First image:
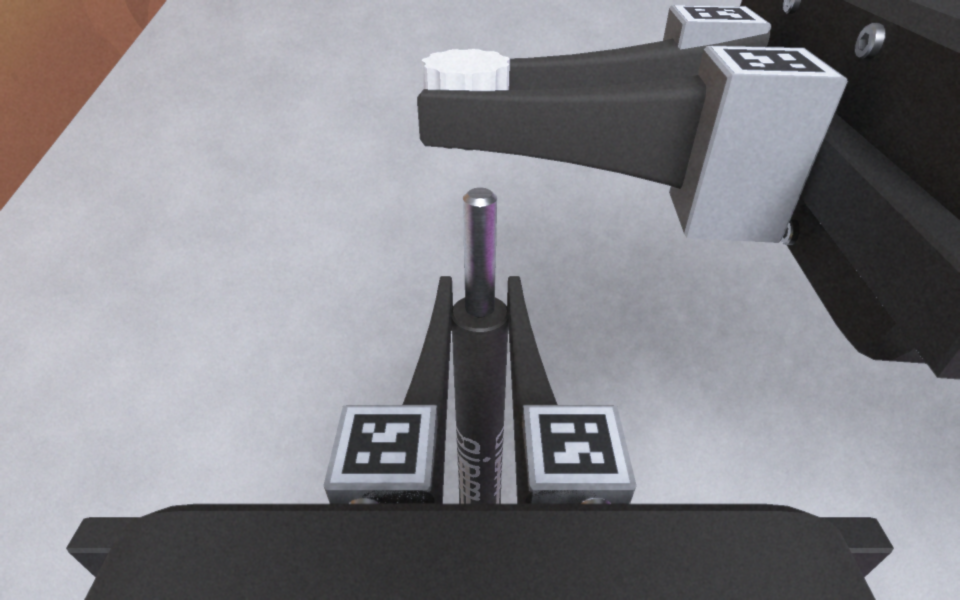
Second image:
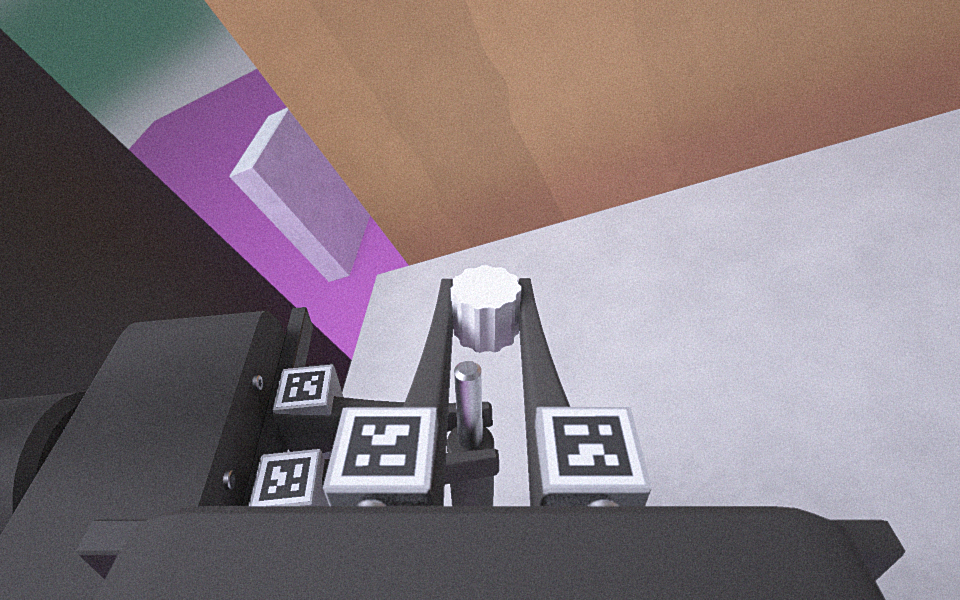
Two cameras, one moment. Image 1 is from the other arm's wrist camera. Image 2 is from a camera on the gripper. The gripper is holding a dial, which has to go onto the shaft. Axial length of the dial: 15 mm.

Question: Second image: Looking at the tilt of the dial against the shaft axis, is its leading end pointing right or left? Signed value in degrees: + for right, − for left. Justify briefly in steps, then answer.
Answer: Leading end at (486, 329)
10 mm back along its center line: (485, 301)
If it were straight, that would be at (486, 301)
The difference has a component of 0.1 px left
At about 3.9 px/mm, that's 0.1 / 3.9 = 0.0 mm
Its tail end leans asin(0.0 / 10) = 0° that way
=> 0
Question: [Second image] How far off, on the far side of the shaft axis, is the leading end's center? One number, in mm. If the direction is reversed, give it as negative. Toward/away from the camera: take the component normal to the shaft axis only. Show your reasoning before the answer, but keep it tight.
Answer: The second image: leading end at (486, 329), shaft at (467, 367)
The first image: leading end at (467, 133), shaft at (480, 193)
Let g be the gap along the axis, d the offset away from the second image's camera, and s the offset to the right in the second image
s ≈ 5.2 mm
In the second image it looks 10.0 mm out along the axis: 0.68 g + 0.73 d - 0.02 s = 10.0
In the first image it looks -2.8 mm across the axis (right is positive): -1.0 d + 0.08 s = -2.8
Solving: g = 11.4 mm, d = 3.2 mm
=> 3.2
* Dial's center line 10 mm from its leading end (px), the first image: (466, 86)
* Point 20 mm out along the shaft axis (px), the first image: (480, 101)
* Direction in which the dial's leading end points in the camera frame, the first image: [0.00, 0.78, 0.63]
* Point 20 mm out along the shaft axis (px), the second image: (465, 313)
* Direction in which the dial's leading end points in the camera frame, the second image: [0.01, 0.77, 0.64]
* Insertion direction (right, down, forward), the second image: [0.01, 0.77, 0.64]
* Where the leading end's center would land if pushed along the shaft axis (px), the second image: (486, 359)
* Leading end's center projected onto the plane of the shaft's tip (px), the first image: (467, 181)
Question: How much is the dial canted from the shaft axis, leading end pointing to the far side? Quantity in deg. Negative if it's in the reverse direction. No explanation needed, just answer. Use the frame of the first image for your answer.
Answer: 0
